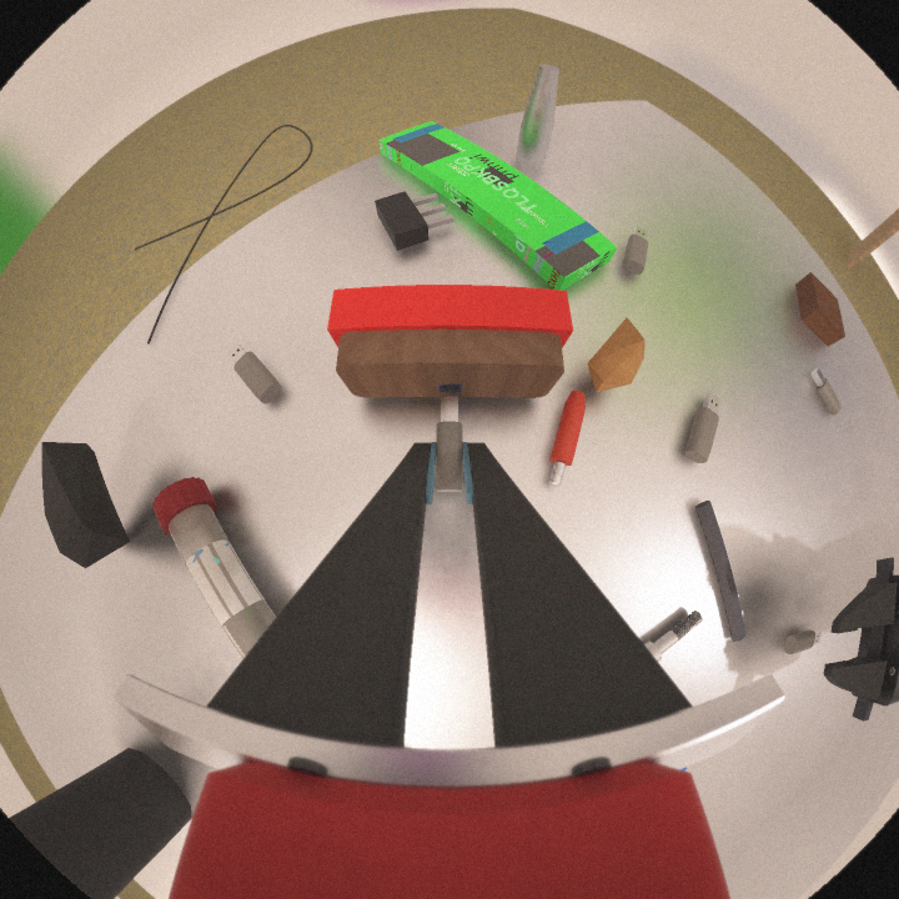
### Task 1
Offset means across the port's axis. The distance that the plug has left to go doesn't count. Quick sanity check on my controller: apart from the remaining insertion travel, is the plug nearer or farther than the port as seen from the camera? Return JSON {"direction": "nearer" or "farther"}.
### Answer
{"direction": "farther"}
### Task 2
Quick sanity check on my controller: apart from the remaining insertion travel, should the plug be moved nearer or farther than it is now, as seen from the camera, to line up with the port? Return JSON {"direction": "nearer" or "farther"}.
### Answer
{"direction": "nearer"}
